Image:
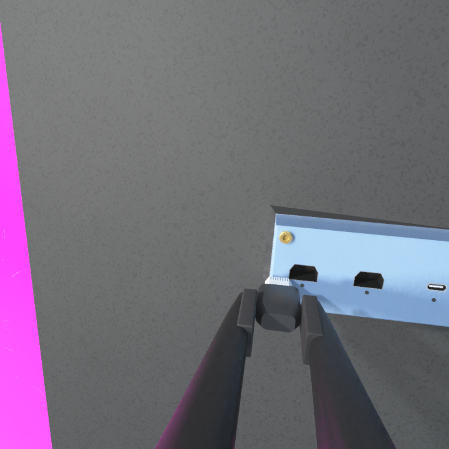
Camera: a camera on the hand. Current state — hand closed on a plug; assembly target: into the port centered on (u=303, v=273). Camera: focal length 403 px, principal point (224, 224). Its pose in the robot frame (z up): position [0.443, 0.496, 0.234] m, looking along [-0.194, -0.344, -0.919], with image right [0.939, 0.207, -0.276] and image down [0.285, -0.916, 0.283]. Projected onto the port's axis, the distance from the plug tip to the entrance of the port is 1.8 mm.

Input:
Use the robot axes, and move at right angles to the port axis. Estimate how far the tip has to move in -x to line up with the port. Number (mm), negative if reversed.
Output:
-11.1
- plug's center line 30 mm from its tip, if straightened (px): (278, 313)
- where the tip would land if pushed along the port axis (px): (278, 282)
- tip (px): (278, 284)
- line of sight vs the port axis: 24°
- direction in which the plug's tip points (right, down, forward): [0.13, -0.30, 0.94]

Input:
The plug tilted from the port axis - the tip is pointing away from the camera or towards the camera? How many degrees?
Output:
0°
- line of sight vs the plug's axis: 26°

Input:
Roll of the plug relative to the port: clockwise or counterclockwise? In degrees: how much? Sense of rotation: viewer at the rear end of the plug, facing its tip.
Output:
0°

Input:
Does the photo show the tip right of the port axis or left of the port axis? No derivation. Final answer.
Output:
left

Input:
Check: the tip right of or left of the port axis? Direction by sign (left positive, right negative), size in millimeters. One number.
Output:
13.5
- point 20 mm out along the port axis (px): (306, 290)

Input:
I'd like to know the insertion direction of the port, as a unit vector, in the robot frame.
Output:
[-0.15, -0.02, -0.99]

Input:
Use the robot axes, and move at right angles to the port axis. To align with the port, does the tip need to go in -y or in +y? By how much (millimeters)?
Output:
+y, 9.1 mm

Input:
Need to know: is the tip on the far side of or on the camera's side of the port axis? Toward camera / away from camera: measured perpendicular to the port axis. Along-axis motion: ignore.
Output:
far side

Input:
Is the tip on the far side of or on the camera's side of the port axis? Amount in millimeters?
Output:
far side, 5.1 mm
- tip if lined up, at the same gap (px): (303, 274)

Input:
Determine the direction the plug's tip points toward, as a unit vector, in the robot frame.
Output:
[-0.15, -0.02, -0.99]
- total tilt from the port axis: 0°
